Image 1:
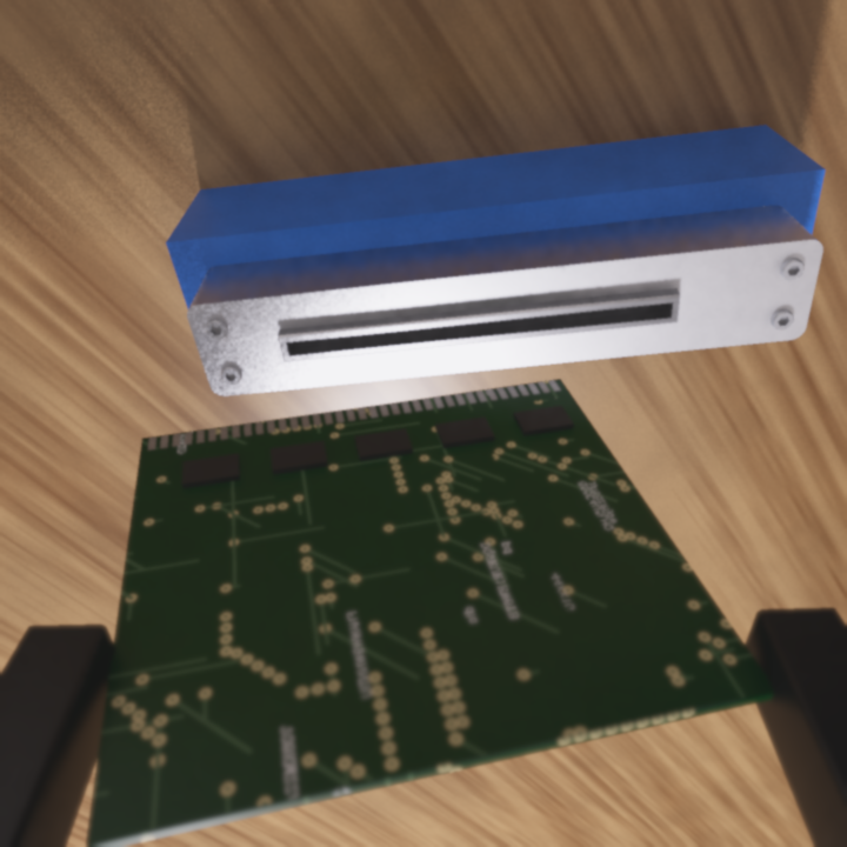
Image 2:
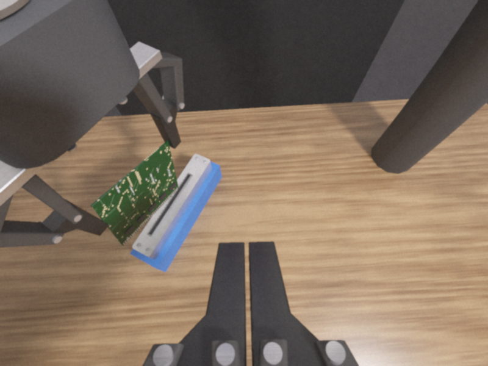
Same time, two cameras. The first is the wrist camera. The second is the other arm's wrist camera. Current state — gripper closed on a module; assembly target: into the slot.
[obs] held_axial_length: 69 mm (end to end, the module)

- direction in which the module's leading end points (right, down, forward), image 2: [-0.08, 0.60, 0.79]
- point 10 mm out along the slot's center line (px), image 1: [480, 356]
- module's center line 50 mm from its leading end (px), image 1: [419, 626]
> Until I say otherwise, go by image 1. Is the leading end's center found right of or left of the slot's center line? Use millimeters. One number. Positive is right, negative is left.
-22.4
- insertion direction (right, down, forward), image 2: [0.01, 0.45, 0.89]
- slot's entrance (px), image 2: [170, 202]
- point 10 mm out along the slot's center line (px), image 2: [168, 199]
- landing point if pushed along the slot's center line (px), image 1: [366, 346]
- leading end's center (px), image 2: [152, 214]
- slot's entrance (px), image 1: [477, 330]
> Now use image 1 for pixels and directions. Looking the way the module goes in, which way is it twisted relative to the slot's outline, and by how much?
Clockwise, 5°
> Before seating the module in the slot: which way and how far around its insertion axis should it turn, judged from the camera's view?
counterclockwise 5°
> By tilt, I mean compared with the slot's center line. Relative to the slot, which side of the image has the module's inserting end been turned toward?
Left
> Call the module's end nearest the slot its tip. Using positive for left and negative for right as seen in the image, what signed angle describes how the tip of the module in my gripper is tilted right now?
12°
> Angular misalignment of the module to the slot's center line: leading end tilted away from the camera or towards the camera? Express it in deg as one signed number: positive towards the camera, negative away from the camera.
-1
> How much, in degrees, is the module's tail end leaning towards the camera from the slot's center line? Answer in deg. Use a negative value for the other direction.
1
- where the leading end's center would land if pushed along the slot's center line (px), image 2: [159, 221]
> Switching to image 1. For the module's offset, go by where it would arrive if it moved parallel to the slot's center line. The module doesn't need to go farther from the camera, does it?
No, it doesn't.
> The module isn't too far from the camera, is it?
Yes, it is.
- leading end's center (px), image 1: [360, 410]
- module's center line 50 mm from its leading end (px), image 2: [139, 184]
